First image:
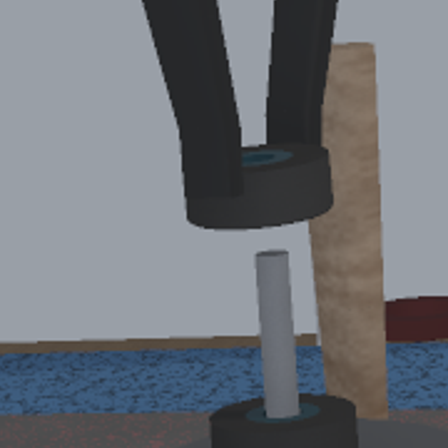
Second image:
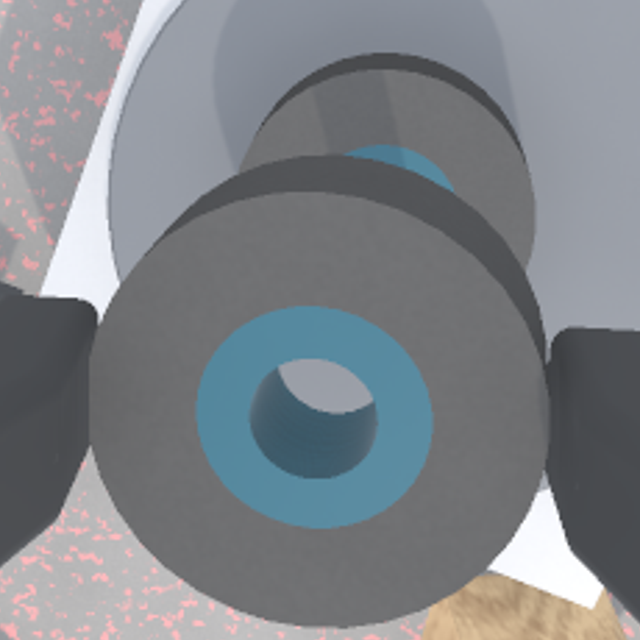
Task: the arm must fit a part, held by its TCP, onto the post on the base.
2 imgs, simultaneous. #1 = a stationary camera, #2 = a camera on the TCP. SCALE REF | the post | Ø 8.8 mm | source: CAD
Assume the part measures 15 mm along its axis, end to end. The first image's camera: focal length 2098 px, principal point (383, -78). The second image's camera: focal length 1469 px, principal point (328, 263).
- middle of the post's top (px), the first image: (271, 253)
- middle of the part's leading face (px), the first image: (260, 213)
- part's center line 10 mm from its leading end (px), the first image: (257, 175)
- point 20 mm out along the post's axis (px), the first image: (266, 177)
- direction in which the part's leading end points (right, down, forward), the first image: [0.09, 0.99, 0.08]
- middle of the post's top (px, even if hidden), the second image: (368, 331)
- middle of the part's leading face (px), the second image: (334, 358)
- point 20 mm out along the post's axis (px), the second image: (358, 408)
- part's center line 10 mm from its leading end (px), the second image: (320, 399)
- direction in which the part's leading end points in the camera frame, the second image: [0.13, -0.28, 0.95]
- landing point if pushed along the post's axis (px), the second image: (341, 319)
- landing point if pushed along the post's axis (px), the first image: (263, 255)
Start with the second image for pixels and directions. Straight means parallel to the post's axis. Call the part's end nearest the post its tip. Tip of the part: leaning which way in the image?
Right
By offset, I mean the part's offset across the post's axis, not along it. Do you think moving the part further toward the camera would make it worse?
Yes
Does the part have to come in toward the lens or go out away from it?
out
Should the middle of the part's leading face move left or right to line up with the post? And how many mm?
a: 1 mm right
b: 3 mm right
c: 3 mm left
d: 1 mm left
b
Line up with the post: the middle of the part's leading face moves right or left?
right
